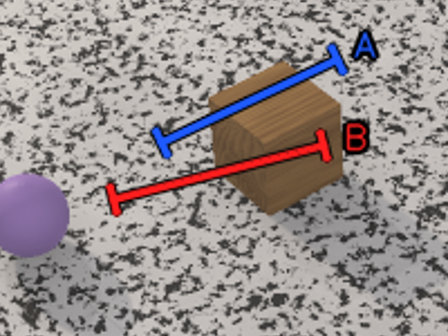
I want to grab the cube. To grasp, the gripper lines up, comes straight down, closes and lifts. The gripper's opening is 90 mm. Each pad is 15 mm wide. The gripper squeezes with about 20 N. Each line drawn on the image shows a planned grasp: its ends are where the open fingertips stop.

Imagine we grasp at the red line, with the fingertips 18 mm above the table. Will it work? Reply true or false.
false
